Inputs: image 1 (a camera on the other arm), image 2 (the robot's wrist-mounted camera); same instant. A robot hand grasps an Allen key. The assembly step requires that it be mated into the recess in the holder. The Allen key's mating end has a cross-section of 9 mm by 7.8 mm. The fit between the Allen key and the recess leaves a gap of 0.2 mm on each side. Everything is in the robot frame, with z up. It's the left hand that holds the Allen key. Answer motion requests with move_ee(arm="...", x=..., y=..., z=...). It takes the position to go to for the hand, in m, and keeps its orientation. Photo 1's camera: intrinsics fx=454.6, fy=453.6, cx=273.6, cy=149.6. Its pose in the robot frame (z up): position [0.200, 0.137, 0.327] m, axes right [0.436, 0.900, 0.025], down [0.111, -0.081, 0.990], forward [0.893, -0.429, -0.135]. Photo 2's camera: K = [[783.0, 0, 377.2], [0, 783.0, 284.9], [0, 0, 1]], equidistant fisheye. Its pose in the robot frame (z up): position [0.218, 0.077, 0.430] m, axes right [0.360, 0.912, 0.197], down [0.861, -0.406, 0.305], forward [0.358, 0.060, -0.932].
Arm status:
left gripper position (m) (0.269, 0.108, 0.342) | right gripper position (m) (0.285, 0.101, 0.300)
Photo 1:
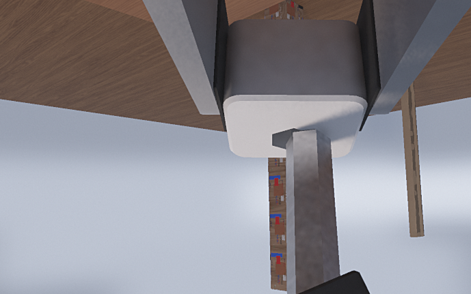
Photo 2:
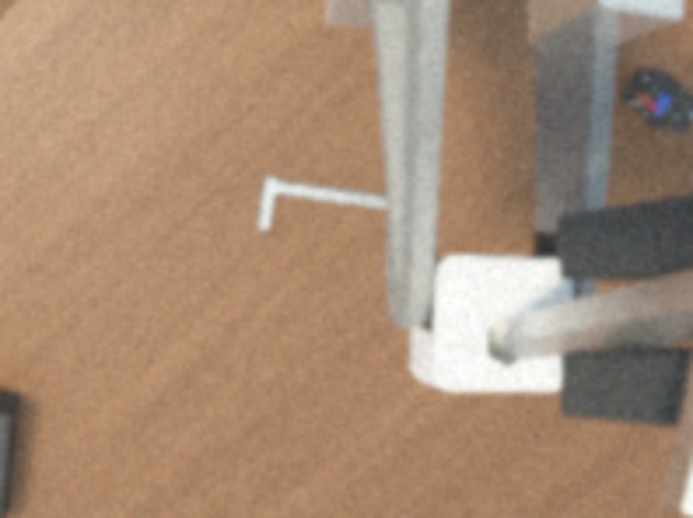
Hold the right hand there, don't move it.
move_ee(arm="right", x=0.285, y=0.101, z=0.300)
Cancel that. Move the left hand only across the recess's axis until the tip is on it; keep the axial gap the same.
move_ee(arm="left", x=0.268, y=0.105, z=0.342)
